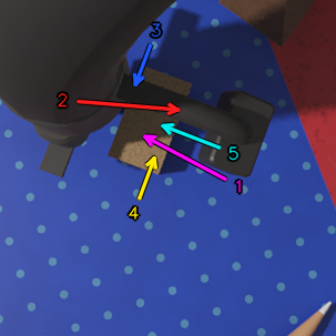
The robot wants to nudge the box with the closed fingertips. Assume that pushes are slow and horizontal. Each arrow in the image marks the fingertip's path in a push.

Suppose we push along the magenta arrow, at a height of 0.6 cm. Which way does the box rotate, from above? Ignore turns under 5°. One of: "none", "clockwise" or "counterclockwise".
clockwise
